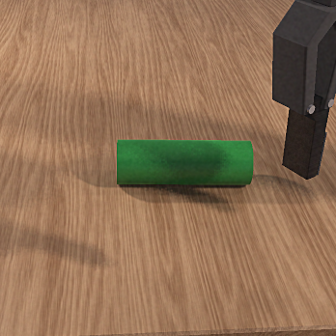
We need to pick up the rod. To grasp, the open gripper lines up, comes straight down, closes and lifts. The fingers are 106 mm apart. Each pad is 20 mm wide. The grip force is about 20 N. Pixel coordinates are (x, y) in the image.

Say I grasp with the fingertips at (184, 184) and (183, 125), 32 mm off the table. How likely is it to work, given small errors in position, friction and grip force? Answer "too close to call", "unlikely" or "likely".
too close to call
